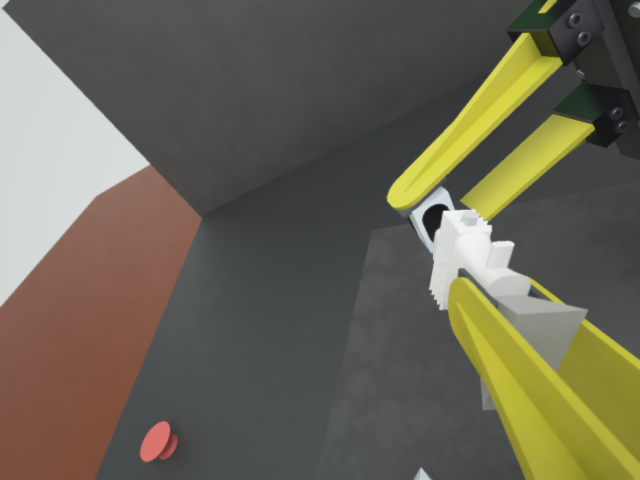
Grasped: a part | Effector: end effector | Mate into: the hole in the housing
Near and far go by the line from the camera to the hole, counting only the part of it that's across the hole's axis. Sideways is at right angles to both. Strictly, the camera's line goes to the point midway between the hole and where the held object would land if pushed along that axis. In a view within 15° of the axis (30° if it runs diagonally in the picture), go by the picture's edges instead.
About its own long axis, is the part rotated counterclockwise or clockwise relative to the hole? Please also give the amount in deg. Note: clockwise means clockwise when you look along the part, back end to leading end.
clockwise, 28°
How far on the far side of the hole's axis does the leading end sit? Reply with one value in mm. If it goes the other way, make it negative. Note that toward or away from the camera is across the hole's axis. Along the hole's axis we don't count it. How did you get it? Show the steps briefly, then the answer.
Leading end at (439, 236), hole at (439, 224)
Gap along the axis ≈ 1.4 mm
Pushed straight in, it lands at (438, 235)
Its miss has a component of 8.0 px farther from the camera
Scale that way ≈ 1.72 px/mm
Offset = 8.0 / 1.72 = 4.7 mm
So: 4.7
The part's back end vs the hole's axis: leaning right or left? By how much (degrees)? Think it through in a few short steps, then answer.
Leading end at (439, 236)
20 mm back along its center line: (457, 262)
If it were straight, that would be at (461, 263)
The difference has a component of 2.4 px left
At about 2.59 px/mm, that's 2.4 / 2.59 = 0.9 mm
Its back end leans asin(0.9 / 20) = 3° that way, so its leading end points right
So: left, 3°
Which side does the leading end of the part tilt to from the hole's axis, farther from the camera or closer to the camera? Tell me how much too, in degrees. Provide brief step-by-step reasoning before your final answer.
If it were straight, the part would be seen about 42° from end-on
It's seen about 38° from end-on
Its back end leans 42 - 38 = 4° closer to the camera, so its leading end points farther from the camera
So: farther, 4°
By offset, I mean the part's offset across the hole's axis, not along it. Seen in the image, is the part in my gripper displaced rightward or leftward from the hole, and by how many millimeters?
Leftward, 3.3 mm
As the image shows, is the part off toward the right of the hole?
No
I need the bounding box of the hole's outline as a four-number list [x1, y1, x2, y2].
[422, 203, 455, 243]
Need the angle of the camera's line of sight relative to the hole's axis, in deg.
40°
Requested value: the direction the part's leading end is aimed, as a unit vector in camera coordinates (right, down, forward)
[-0.07, -0.51, 0.86]
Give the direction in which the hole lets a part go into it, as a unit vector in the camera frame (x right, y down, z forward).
[-0.15, -0.53, 0.83]
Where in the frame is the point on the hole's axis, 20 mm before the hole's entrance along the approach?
(461, 249)
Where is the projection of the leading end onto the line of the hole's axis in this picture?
(440, 225)
